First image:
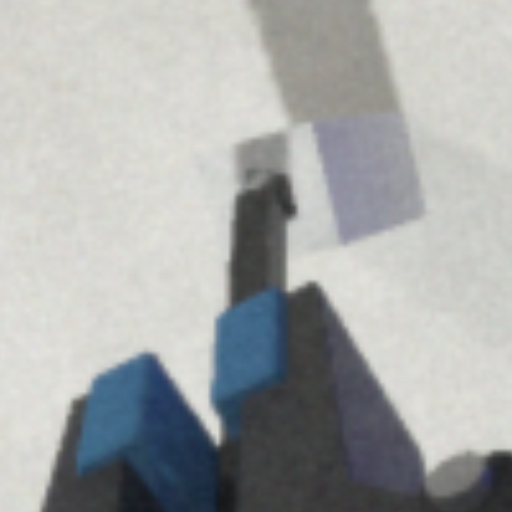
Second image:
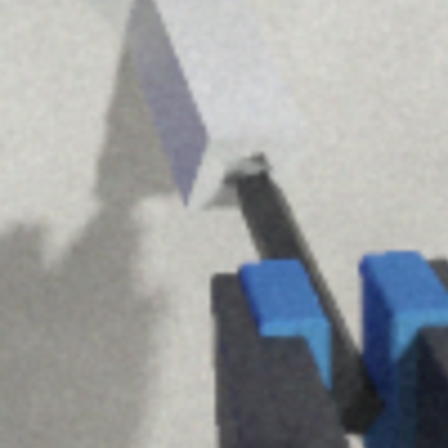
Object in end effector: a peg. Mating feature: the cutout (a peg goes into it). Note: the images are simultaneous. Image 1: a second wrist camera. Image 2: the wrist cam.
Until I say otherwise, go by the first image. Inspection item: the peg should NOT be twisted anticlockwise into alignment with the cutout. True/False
True

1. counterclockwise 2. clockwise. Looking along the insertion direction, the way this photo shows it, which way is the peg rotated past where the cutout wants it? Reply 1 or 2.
1

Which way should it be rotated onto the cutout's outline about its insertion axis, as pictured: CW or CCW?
CW

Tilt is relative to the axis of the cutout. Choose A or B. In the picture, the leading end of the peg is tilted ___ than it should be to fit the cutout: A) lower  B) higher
B

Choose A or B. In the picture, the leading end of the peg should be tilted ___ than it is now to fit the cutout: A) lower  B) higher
A

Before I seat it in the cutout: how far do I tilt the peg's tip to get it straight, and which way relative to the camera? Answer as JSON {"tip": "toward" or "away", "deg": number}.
{"tip": "toward", "deg": 15}
